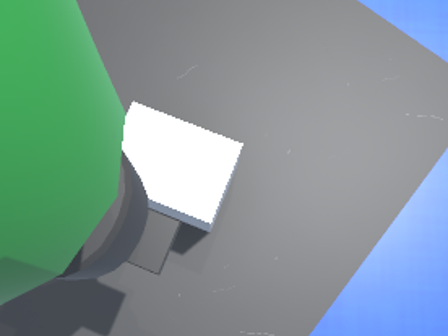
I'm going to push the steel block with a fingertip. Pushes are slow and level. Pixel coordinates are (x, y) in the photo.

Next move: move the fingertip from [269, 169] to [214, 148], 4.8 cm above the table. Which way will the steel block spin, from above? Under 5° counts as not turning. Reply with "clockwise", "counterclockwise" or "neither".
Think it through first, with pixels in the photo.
In the photo, it goes mostly left.
The center of mass is at [173, 170]. Projected to the push's height, it's at [171, 162].
The push's line passes above the center of mass.
Pushing left, above the center of mass, turns it counterclockwise.
Answer: counterclockwise
